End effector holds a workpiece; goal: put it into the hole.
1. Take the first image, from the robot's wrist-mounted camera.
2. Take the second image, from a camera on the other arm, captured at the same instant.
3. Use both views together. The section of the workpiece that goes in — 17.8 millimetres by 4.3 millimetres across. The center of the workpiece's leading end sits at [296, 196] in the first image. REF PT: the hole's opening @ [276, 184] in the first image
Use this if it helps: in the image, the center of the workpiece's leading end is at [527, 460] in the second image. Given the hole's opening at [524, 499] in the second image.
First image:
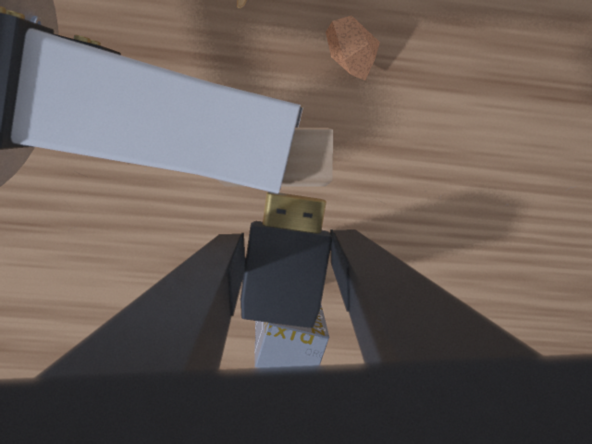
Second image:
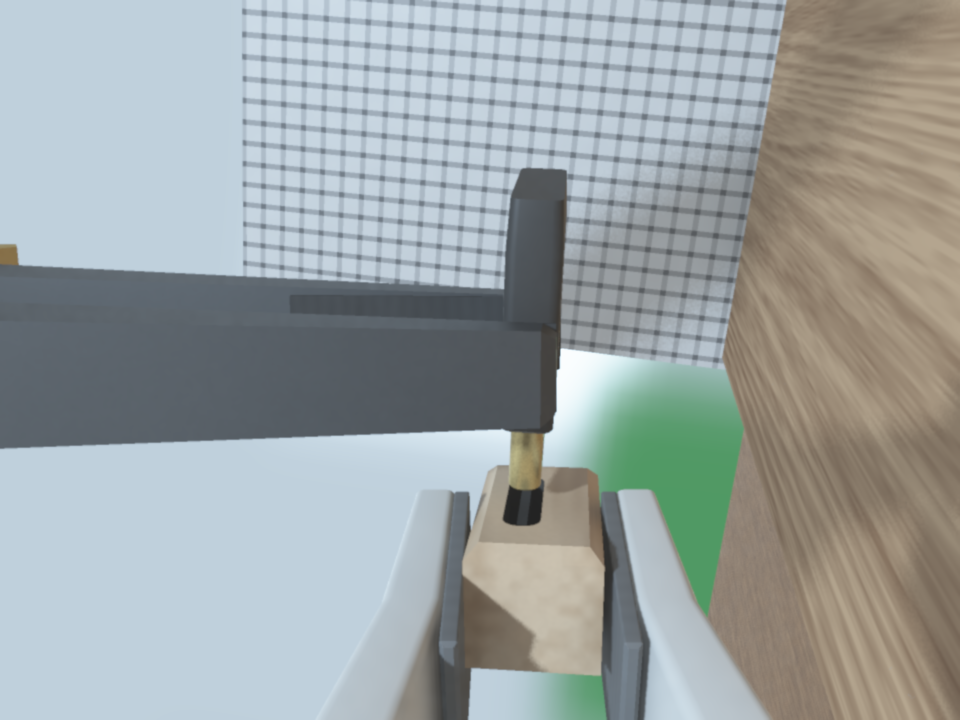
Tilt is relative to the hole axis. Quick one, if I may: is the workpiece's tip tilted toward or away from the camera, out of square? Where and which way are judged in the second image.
Away
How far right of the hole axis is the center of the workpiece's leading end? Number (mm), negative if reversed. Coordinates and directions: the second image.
+0.3
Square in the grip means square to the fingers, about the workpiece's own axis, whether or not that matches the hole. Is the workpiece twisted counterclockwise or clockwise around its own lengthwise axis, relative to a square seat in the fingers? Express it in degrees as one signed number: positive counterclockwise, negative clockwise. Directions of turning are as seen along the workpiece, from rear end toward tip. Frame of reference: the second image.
0
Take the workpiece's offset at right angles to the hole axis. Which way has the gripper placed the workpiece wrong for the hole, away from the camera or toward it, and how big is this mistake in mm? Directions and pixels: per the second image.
Away from the camera, 5.8 mm.
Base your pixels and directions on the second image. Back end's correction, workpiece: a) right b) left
b
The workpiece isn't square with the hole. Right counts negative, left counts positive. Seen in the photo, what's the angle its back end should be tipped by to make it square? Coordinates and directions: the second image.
2°
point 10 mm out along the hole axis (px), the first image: [277, 217]
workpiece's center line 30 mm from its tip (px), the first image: [282, 291]
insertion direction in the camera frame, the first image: [0.00, -0.98, -0.19]
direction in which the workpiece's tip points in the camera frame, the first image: [0.15, -0.96, -0.22]
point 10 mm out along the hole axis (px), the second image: [525, 429]
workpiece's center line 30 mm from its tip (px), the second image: [537, 254]
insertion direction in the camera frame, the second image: [0.00, 0.98, 0.22]
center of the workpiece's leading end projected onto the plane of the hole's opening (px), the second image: [527, 484]
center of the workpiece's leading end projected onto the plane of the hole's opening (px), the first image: [296, 184]
